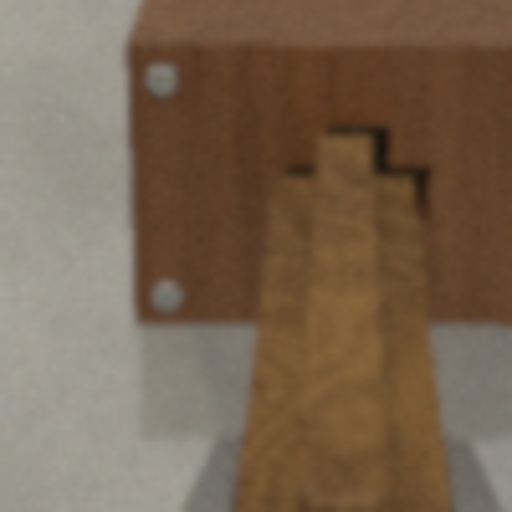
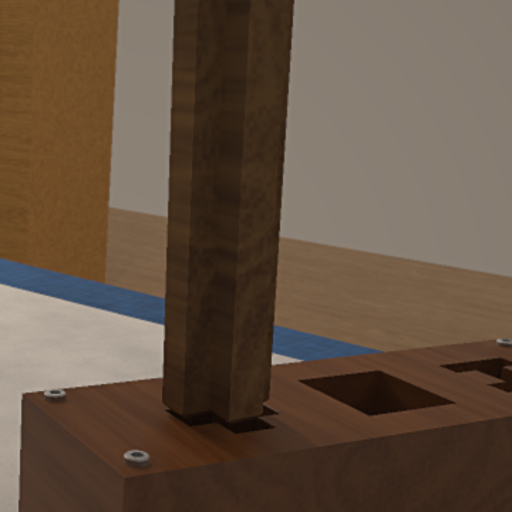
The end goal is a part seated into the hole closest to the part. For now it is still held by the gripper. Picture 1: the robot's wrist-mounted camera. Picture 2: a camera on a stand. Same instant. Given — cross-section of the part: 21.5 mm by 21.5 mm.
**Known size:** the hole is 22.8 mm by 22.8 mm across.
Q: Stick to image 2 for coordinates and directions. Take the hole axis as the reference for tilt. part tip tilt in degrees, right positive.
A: 2
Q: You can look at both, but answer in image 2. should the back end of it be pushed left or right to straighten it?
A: right
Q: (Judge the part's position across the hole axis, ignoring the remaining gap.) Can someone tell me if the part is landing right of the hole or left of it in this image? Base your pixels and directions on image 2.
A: It's landing left of it.
